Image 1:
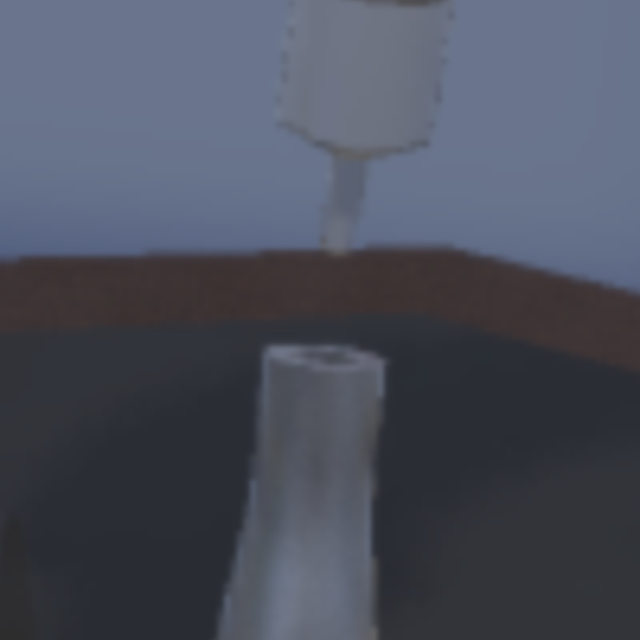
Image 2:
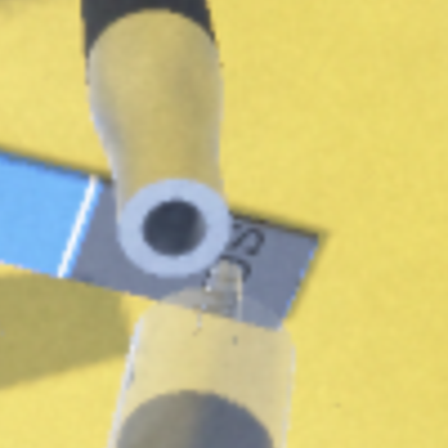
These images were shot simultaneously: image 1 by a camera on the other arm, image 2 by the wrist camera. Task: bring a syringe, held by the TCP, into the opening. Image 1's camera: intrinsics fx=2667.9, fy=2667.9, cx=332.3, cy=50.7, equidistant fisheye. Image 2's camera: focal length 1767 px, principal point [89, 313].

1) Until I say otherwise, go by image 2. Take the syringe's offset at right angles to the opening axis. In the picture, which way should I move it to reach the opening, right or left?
left
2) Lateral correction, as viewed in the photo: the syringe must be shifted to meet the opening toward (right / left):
Left
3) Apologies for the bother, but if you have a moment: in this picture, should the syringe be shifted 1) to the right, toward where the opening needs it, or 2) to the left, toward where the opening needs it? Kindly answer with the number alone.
2
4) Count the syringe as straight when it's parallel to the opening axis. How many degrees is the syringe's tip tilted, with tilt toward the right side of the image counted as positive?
11.5°
